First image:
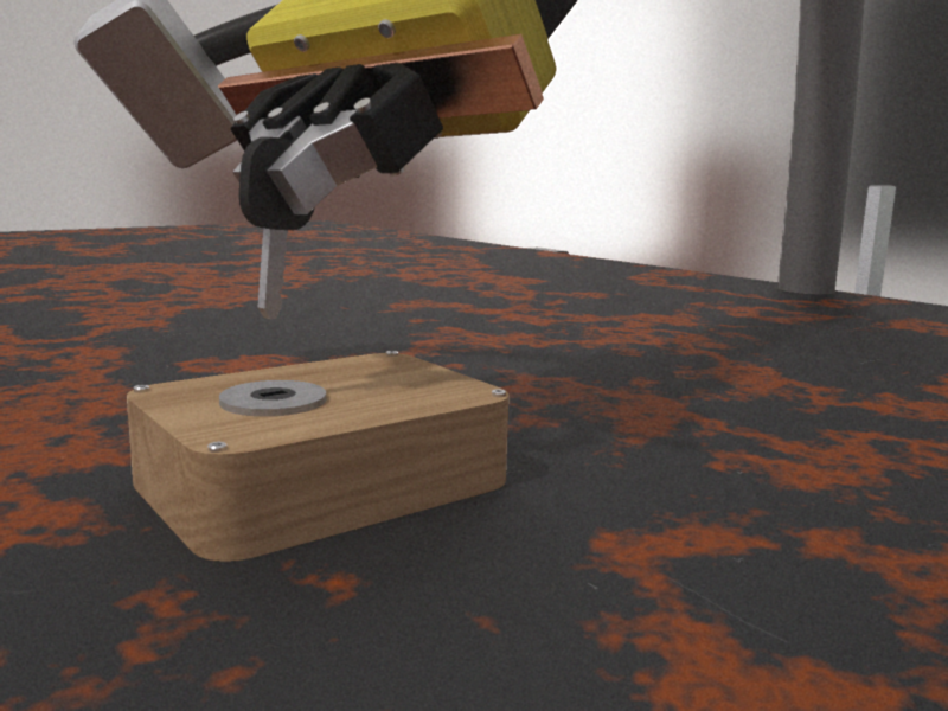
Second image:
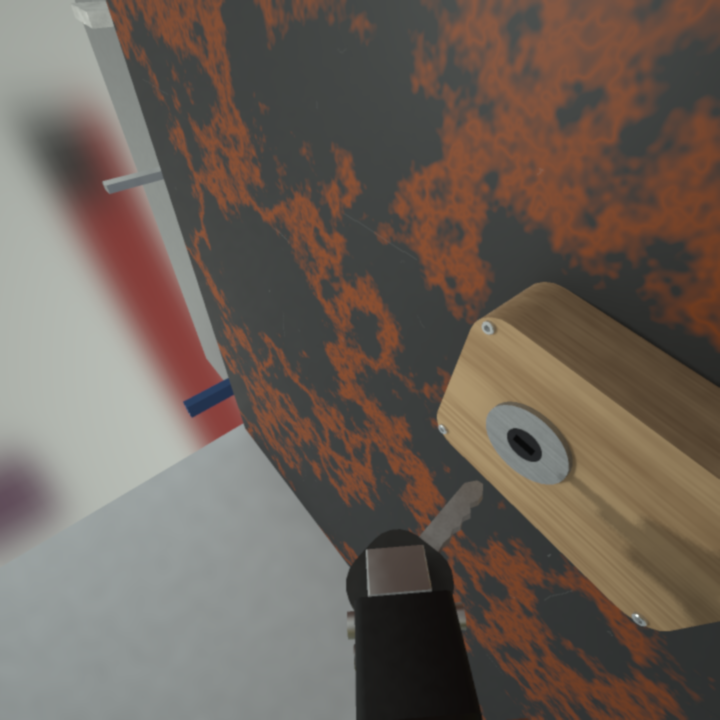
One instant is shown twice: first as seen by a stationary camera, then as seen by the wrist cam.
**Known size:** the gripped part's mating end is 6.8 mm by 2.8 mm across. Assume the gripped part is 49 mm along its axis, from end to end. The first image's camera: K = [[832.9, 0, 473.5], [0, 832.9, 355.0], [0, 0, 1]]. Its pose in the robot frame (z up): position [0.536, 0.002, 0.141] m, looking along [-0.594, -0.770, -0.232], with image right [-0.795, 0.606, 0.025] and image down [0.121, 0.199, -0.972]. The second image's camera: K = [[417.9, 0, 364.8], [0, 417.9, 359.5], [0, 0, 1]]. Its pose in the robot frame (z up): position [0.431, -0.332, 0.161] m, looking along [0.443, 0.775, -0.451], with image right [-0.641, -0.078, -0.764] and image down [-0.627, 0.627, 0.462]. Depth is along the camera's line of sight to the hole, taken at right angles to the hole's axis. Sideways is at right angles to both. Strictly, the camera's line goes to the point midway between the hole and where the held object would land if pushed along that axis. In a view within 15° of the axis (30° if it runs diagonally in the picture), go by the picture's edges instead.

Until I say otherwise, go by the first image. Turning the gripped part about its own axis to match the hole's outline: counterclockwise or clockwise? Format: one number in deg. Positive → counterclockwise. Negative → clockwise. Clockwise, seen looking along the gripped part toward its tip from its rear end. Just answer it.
-17

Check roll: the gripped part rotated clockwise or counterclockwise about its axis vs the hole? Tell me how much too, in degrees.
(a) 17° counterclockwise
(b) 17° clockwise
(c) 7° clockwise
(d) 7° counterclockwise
a

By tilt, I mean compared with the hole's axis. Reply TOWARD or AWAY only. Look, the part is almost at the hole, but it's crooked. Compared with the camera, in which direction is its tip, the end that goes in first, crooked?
TOWARD

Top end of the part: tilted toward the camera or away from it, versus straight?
Away

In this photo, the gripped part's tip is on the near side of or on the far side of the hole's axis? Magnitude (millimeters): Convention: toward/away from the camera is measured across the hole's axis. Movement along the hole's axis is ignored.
Far side, 0.2 mm

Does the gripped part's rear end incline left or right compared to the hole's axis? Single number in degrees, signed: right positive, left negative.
6
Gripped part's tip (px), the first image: (269, 318)
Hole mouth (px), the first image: (273, 393)
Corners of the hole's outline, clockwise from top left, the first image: (258, 394), (282, 390), (288, 393), (263, 397)
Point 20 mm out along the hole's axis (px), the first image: (271, 325)
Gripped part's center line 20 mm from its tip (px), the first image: (275, 246)
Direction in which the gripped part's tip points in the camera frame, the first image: [-0.12, 0.98, 0.17]
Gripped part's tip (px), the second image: (479, 484)
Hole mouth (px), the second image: (523, 445)
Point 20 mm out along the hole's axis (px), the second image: (484, 481)
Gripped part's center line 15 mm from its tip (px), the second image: (450, 521)
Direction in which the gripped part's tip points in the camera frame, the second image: [0.69, -0.53, 0.49]
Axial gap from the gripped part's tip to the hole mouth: 22.0 mm
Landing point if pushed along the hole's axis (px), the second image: (523, 444)
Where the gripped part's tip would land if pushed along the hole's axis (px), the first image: (272, 393)

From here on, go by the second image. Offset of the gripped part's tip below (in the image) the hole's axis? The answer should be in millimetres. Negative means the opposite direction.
-0.2
